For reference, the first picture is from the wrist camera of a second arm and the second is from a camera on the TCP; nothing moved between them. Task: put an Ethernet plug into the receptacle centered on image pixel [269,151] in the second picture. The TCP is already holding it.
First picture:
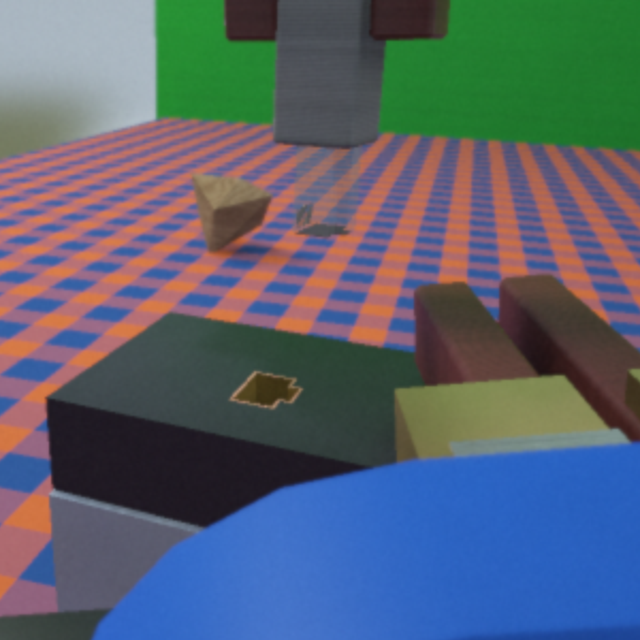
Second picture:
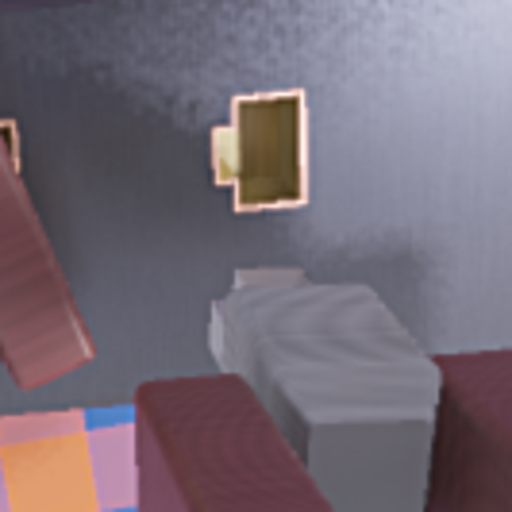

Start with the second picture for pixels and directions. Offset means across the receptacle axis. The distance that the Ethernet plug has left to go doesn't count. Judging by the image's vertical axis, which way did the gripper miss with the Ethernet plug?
Down
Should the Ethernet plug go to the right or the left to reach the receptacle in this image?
The right
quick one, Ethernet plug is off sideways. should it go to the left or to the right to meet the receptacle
to the right
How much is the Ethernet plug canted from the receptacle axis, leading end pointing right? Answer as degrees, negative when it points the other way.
-1
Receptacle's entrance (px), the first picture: (263, 389)
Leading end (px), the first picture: (321, 230)
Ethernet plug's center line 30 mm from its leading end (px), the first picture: (332, 47)
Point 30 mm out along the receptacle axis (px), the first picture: (271, 224)
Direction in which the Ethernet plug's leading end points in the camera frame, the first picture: [-0.03, 0.93, 0.36]
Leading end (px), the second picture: (263, 321)
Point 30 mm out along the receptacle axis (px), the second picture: (319, 206)
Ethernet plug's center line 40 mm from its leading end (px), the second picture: (353, 470)
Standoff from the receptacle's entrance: 27.0 mm
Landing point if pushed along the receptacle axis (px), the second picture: (226, 258)
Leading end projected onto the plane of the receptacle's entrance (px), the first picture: (311, 369)
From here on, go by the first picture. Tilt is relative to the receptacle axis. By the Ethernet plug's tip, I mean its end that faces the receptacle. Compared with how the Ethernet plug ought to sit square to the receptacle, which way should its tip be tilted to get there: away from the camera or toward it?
Away from the camera
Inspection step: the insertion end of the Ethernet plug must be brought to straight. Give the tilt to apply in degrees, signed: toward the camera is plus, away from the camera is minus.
-2°
